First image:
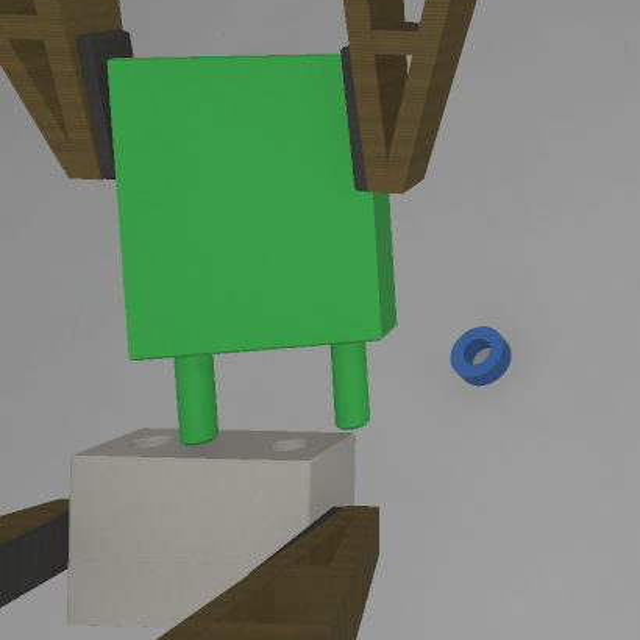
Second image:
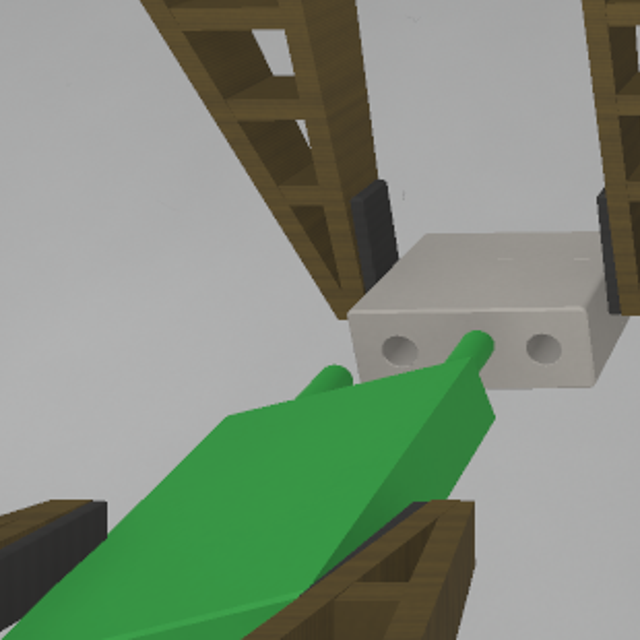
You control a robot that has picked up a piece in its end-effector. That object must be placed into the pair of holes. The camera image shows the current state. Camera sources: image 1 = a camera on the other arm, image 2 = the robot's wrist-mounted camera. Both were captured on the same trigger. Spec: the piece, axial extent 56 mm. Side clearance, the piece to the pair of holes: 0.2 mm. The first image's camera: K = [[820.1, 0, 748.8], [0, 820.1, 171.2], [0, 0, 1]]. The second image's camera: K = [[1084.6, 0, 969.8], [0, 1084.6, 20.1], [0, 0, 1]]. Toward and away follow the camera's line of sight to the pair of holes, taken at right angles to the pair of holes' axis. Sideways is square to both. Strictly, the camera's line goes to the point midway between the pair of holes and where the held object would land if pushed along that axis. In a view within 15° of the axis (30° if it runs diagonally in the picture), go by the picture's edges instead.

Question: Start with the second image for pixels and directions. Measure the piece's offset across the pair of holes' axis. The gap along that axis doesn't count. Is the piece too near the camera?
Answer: No

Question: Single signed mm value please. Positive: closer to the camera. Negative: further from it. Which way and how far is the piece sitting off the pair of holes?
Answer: -6

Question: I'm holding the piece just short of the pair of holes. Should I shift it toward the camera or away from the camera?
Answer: I should shift it toward the camera.

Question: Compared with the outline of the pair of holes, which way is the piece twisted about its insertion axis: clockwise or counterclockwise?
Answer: It's twisted counterclockwise.

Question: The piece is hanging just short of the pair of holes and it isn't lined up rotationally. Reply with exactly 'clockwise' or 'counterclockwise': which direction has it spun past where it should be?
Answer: counterclockwise

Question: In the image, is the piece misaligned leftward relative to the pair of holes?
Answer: Yes

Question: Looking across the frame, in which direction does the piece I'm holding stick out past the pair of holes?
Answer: To the left.

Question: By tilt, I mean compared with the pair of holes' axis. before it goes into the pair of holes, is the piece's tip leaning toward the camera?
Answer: no

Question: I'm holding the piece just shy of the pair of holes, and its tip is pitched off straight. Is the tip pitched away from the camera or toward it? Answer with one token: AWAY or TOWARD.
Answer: AWAY

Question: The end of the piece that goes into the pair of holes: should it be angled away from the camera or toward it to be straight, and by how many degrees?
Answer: Toward the camera, 4°

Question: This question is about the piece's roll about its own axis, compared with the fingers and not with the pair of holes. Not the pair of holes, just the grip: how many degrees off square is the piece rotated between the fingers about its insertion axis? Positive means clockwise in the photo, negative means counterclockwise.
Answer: -12°
